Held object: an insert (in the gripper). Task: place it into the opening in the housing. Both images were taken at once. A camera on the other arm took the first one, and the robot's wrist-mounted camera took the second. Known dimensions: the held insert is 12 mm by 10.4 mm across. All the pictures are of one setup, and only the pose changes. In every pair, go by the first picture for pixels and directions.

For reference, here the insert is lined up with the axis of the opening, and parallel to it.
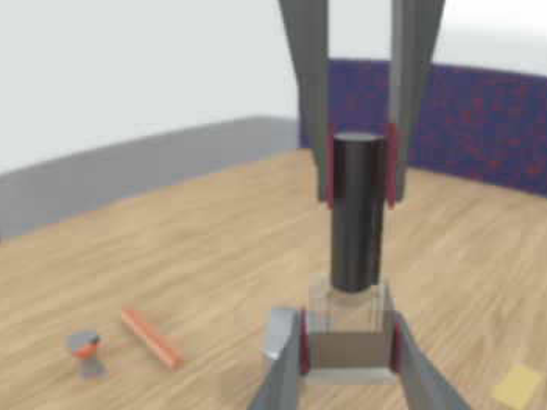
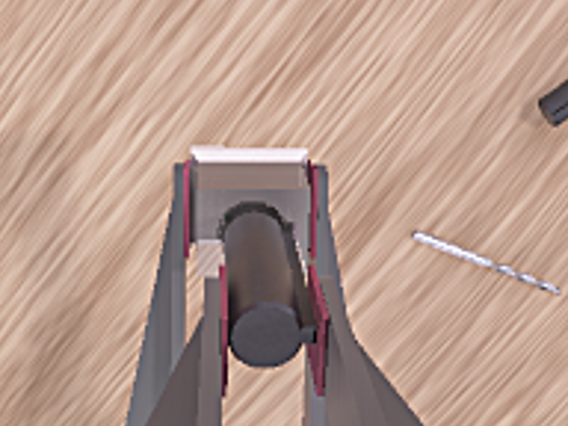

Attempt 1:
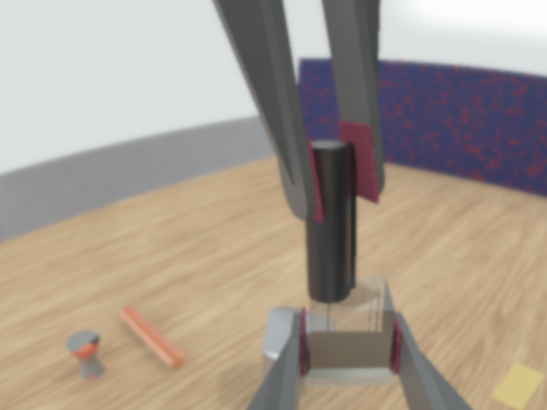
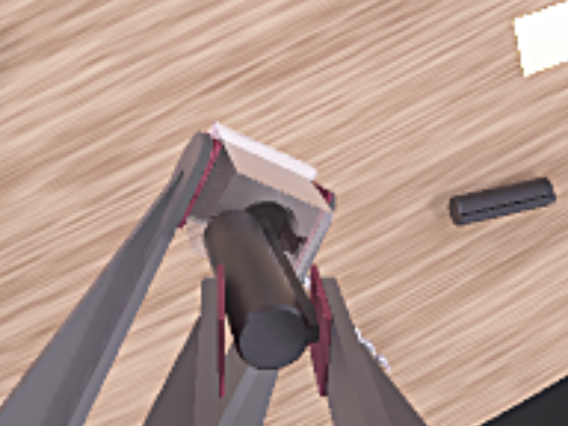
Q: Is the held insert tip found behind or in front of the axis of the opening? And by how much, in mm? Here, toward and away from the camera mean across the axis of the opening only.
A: 2.7 mm in front
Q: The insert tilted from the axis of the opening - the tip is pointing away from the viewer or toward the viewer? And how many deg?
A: 2° toward
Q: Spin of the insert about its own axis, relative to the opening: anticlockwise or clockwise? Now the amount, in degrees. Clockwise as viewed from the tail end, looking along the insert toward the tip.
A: 27° anticlockwise
